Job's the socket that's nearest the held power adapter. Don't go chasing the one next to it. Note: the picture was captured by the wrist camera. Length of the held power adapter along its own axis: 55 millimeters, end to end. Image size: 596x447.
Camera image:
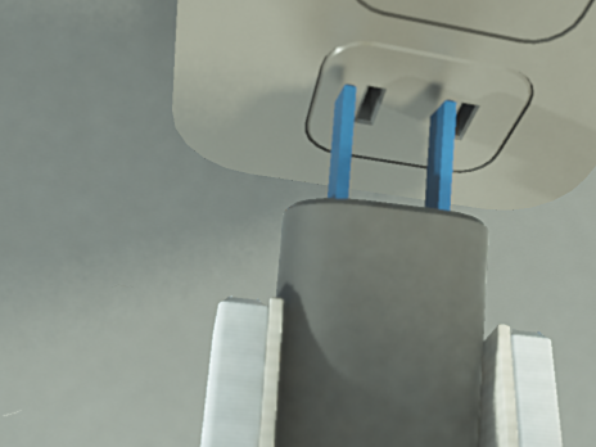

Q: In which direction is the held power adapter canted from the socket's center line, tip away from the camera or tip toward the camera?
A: toward

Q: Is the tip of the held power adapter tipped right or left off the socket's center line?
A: right

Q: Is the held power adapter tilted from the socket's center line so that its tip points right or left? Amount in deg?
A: right, 5 degrees

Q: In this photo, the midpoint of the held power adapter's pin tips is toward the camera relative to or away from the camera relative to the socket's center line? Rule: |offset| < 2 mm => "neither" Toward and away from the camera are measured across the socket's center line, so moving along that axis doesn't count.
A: toward

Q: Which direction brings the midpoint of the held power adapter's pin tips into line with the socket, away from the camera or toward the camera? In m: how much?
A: away, 0.006 m
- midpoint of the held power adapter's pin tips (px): (394, 99)
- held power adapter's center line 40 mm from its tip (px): (373, 420)
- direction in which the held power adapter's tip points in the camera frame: [0.07, -0.99, 0.13]
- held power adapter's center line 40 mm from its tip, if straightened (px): (397, 399)
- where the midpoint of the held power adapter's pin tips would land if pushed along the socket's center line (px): (394, 85)
